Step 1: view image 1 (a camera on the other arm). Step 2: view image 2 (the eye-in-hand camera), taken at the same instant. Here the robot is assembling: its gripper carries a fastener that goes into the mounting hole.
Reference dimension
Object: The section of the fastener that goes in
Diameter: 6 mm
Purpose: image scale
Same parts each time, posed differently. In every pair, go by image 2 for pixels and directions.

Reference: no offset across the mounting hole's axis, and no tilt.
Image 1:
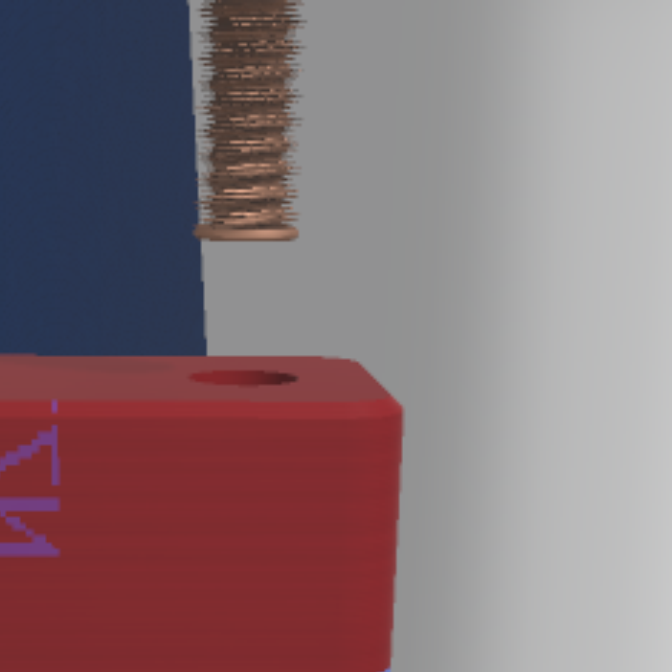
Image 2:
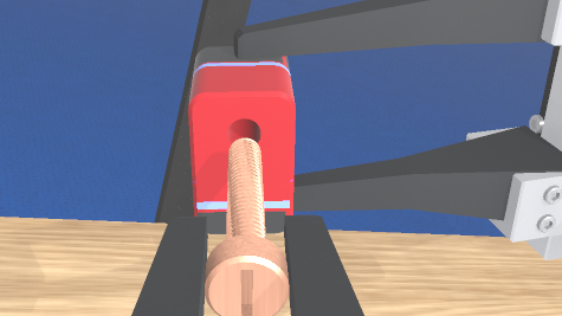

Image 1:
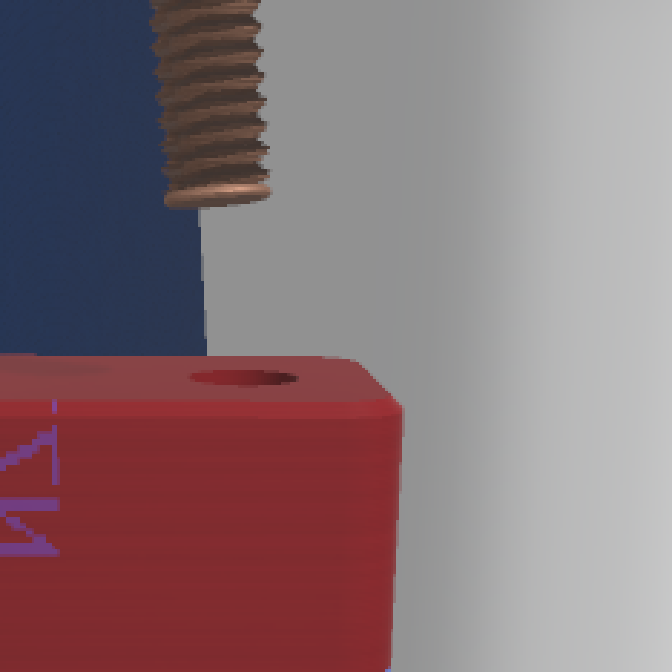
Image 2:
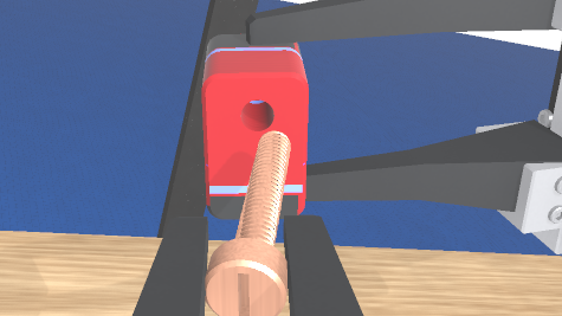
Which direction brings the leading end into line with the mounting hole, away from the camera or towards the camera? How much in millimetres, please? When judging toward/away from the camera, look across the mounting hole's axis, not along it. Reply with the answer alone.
Towards, 2.0 mm
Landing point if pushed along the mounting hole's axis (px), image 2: (272, 124)

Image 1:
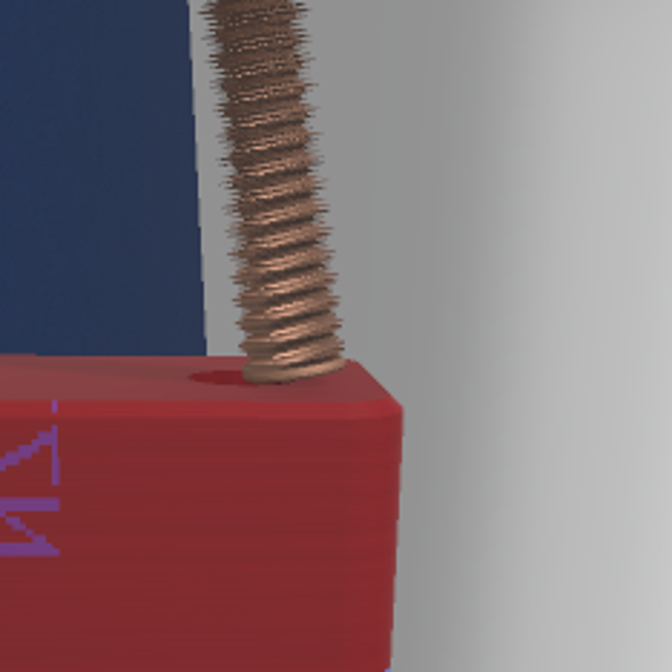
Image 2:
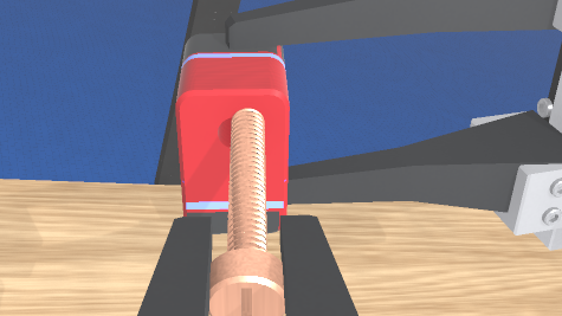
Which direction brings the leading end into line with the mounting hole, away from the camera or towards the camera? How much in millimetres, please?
Away, 2.7 mm
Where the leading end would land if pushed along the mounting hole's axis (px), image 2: (247, 119)
